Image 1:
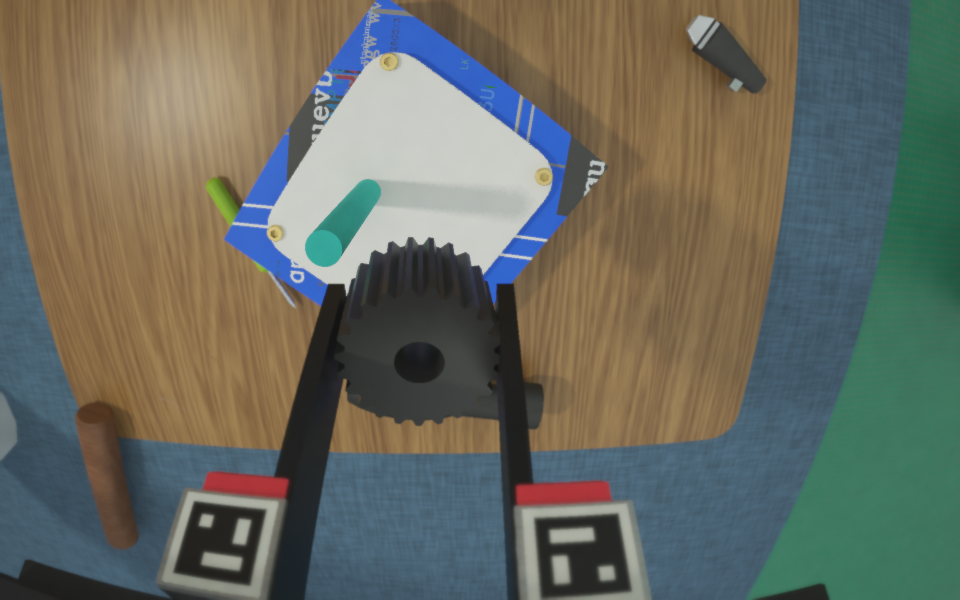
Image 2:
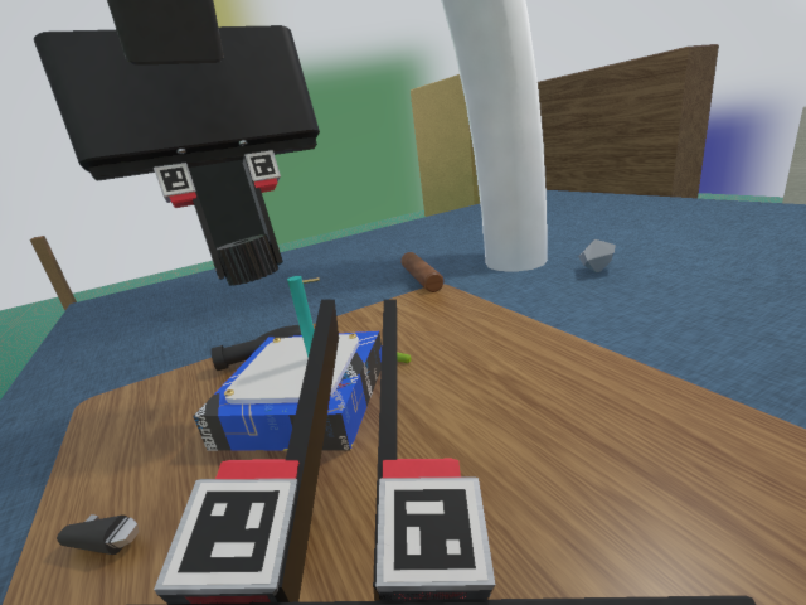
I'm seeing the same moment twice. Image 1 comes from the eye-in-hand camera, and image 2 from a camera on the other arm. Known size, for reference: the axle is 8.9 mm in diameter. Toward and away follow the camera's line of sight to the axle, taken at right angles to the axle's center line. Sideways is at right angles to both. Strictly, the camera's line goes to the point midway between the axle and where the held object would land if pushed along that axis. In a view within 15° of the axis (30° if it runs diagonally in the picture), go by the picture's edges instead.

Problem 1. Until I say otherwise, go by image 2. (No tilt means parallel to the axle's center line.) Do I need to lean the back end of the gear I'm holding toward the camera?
Yes.
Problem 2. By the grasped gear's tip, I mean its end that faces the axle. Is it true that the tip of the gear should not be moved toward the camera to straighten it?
Yes
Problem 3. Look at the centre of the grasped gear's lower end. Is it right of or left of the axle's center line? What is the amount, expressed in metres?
left, 0.0233 m
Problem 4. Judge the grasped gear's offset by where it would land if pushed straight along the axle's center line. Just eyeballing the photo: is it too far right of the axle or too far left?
It's too far left.
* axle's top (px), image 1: (323, 248)
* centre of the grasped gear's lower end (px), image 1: (419, 303)
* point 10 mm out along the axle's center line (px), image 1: (311, 263)
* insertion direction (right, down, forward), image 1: [-0.02, -0.40, 0.92]
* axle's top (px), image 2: (294, 278)
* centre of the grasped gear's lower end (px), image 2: (254, 276)
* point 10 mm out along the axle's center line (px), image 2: (290, 263)
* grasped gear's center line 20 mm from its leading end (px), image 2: (242, 246)
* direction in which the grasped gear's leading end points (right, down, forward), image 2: [0.25, 0.91, 0.34]
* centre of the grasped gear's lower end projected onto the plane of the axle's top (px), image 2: (256, 283)
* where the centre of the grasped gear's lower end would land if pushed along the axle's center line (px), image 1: (420, 294)
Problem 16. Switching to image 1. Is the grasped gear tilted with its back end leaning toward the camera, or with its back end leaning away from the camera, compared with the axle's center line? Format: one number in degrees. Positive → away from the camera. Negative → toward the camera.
+3
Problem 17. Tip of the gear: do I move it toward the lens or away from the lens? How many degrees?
Away from the lens, 3°
